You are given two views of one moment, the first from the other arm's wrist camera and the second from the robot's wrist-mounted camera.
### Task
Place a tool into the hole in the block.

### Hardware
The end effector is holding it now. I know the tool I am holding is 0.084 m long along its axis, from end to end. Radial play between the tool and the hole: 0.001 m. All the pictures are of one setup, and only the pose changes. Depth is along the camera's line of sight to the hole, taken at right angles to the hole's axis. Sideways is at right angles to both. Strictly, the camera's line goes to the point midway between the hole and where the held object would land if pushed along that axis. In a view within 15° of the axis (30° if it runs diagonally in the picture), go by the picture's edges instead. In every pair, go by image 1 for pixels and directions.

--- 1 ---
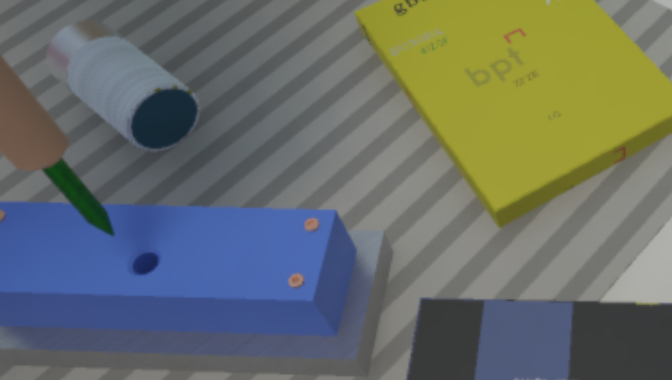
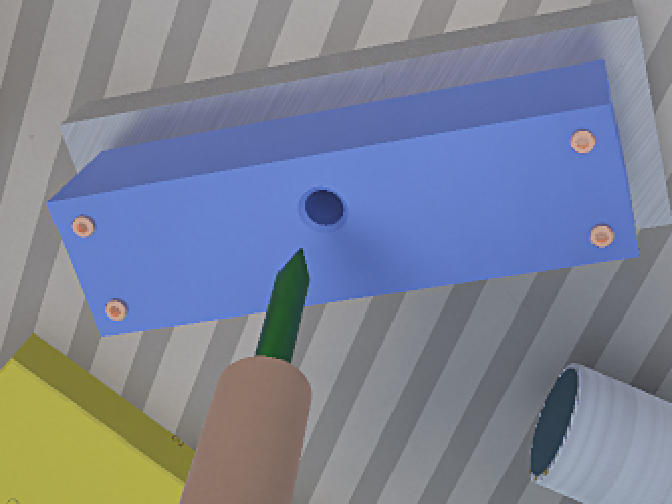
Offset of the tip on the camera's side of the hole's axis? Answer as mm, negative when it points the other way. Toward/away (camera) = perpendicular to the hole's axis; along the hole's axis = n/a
0.3

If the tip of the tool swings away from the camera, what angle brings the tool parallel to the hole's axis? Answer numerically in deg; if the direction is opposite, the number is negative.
7
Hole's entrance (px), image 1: (144, 261)
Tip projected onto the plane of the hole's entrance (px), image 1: (142, 264)

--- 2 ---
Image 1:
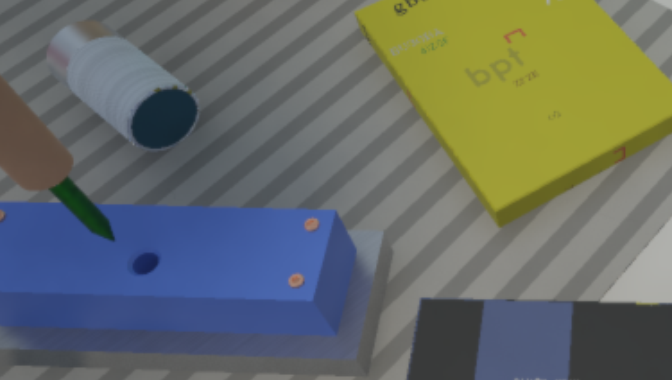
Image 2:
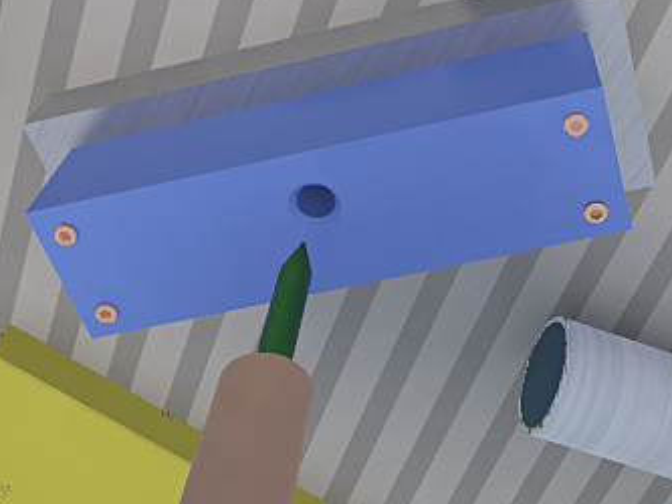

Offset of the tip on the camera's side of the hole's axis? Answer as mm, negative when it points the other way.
0.4

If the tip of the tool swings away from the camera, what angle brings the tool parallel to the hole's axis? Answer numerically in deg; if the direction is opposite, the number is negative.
0
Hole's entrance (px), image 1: (144, 261)
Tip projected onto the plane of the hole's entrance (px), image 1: (139, 266)

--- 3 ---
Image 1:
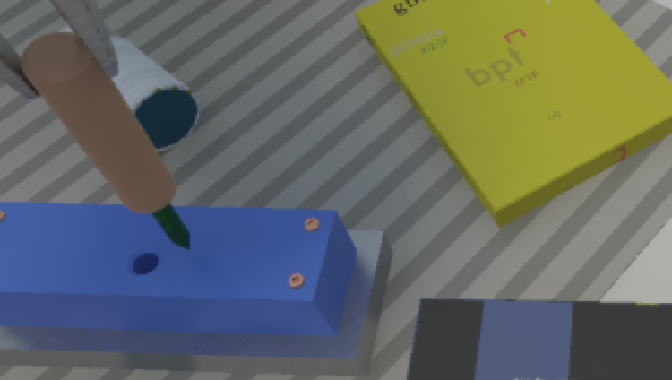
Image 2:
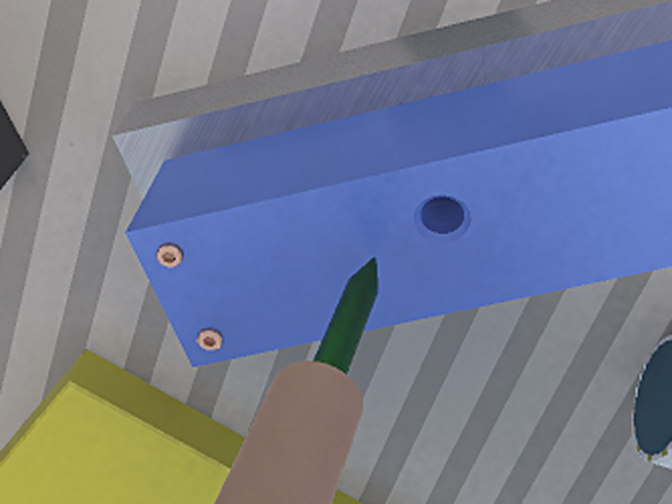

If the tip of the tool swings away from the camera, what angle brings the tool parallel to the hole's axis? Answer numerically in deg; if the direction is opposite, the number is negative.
-8
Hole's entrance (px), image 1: (144, 261)
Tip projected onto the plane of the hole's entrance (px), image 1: (191, 251)
